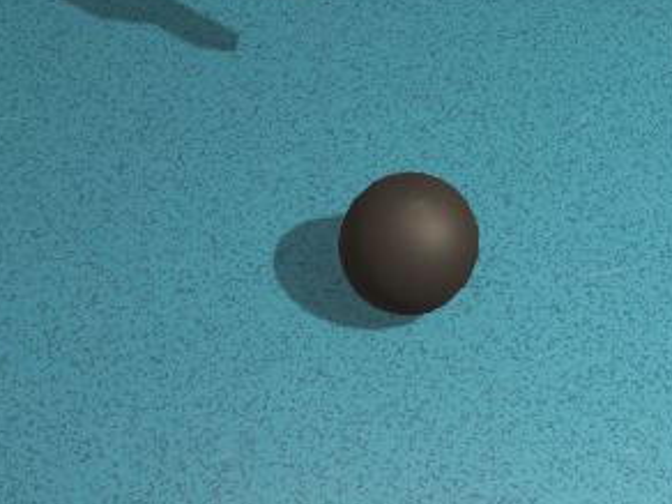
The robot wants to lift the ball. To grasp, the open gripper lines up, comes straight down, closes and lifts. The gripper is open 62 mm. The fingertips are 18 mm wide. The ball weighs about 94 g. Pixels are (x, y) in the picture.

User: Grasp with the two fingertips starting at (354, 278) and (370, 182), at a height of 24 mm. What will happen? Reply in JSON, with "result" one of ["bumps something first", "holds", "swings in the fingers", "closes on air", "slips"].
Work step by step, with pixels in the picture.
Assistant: Way in: a finger hits the ball at (377, 233).
Answer: {"result": "bumps something first"}
